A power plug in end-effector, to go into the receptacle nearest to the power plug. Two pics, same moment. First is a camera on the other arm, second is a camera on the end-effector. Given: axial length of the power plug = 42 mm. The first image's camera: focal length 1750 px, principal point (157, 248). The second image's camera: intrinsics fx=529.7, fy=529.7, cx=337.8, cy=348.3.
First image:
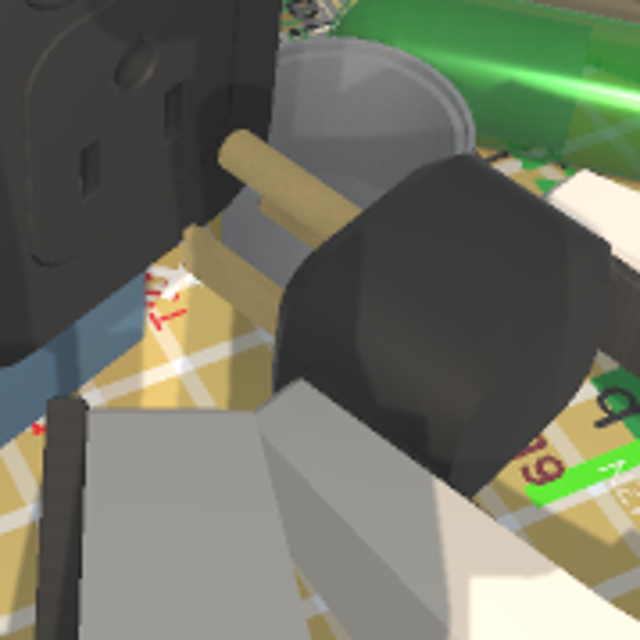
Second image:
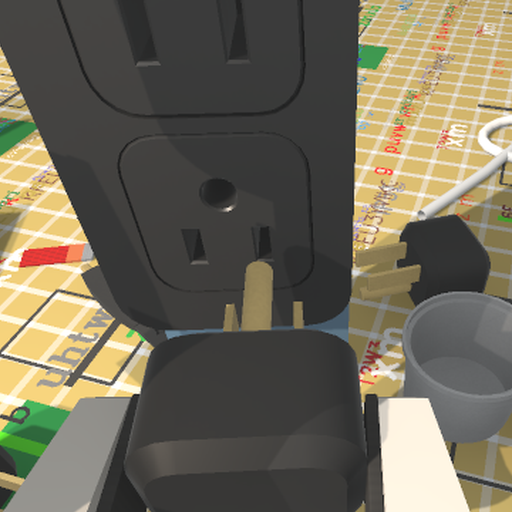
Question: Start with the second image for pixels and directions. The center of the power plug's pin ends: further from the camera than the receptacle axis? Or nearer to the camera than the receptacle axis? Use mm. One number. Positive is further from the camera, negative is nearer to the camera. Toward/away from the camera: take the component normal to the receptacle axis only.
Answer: 8.4
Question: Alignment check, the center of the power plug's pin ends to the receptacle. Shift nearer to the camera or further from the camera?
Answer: nearer
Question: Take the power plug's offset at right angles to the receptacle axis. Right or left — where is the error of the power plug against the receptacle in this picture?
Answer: Right
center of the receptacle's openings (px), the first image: (135, 107)
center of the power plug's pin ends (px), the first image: (227, 183)
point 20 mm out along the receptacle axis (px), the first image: (273, 205)
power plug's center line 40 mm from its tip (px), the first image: (517, 391)
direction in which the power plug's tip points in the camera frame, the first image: [-0.71, -0.54, 0.46]
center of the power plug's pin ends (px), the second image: (263, 293)
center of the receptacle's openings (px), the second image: (224, 223)
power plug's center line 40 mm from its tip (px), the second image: (252, 496)
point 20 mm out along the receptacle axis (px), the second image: (214, 300)
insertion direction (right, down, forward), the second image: [-0.06, -0.76, 0.64]
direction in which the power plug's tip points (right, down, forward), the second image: [-0.06, -0.76, 0.64]
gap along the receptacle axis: 8.5 mm
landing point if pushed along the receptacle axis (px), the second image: (264, 263)
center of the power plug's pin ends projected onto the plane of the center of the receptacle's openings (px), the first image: (173, 144)
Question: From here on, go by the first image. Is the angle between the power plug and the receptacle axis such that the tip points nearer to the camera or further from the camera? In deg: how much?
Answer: 0 deg
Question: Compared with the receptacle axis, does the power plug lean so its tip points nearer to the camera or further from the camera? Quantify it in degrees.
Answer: 0 deg
